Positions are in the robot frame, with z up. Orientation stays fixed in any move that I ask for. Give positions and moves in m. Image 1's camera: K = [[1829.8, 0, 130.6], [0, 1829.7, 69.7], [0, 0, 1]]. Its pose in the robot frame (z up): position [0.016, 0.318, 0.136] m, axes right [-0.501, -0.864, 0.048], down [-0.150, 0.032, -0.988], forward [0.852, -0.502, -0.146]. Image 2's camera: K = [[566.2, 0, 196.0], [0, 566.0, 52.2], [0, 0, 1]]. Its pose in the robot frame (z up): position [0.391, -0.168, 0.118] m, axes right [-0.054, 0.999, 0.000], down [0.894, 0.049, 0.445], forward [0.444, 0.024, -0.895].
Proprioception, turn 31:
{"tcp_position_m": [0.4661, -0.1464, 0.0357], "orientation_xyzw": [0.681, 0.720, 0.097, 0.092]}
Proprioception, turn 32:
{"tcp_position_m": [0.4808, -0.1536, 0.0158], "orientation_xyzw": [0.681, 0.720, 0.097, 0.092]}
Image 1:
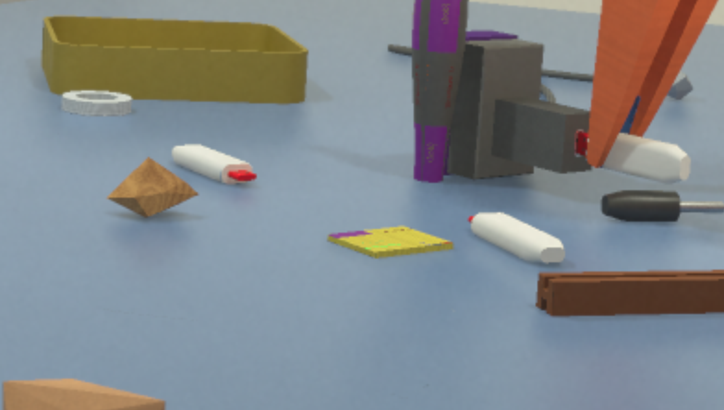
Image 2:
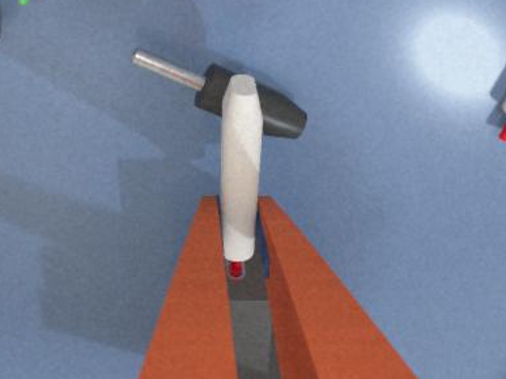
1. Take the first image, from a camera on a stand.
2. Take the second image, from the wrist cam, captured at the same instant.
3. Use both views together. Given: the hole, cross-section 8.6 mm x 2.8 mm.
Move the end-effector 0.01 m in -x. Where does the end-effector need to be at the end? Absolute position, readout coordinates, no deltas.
[0.4708, -0.1536, 0.0158]

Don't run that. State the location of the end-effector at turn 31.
[0.4661, -0.1464, 0.0357]
